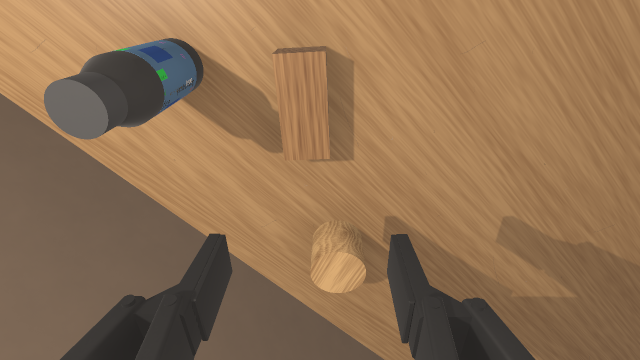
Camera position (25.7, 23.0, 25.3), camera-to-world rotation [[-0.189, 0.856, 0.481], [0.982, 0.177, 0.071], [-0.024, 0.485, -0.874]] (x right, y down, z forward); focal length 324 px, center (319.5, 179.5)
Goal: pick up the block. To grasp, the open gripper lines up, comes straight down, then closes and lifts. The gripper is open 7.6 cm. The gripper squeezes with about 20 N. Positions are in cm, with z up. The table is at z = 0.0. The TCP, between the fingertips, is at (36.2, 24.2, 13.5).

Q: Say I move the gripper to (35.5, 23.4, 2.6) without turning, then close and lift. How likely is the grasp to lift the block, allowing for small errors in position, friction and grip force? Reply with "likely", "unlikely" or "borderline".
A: borderline

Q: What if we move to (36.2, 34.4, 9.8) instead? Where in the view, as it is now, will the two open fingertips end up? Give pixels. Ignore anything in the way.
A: (416, 238) and (545, 238)

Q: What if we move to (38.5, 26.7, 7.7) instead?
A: (288, 225) and (401, 226)

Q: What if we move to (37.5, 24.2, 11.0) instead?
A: (240, 239) and (374, 239)
